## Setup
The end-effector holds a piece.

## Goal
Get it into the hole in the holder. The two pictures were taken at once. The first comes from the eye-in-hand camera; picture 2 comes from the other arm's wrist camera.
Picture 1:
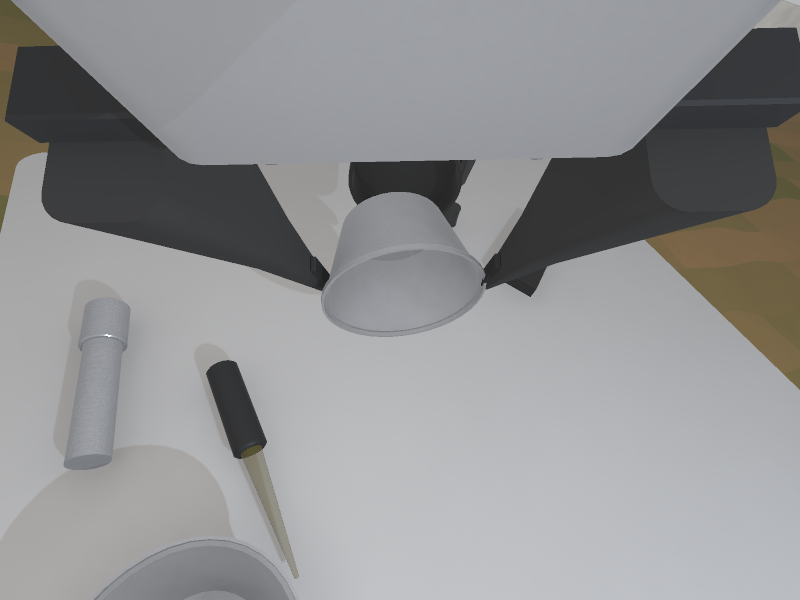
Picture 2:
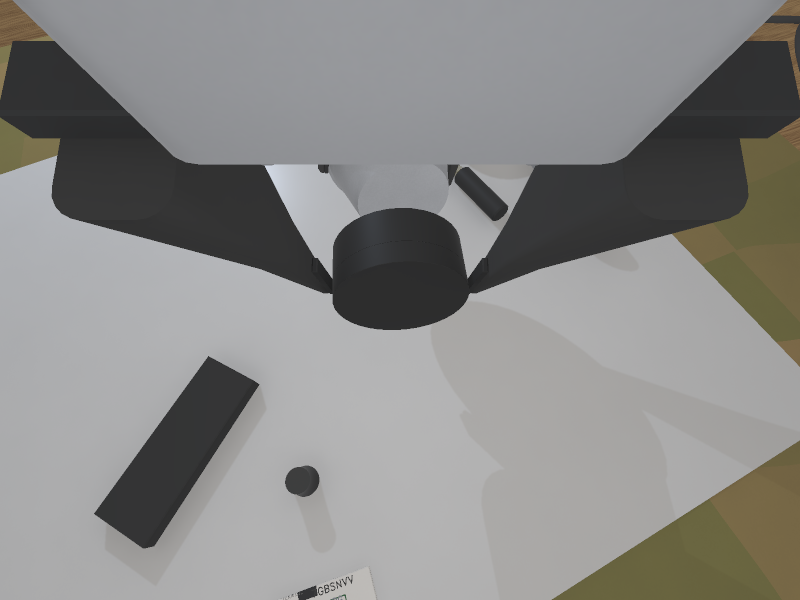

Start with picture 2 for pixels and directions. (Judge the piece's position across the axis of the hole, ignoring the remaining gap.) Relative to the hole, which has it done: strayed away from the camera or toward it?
away
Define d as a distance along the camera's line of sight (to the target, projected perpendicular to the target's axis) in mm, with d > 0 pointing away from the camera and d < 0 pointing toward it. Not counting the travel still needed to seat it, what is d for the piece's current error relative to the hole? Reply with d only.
2
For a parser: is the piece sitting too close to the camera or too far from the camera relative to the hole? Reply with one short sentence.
It is too far from the camera.
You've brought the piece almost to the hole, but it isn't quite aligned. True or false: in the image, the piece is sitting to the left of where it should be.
False
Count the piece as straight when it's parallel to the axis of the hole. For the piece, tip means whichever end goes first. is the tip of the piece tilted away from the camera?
no
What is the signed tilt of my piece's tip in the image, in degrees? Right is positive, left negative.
9°
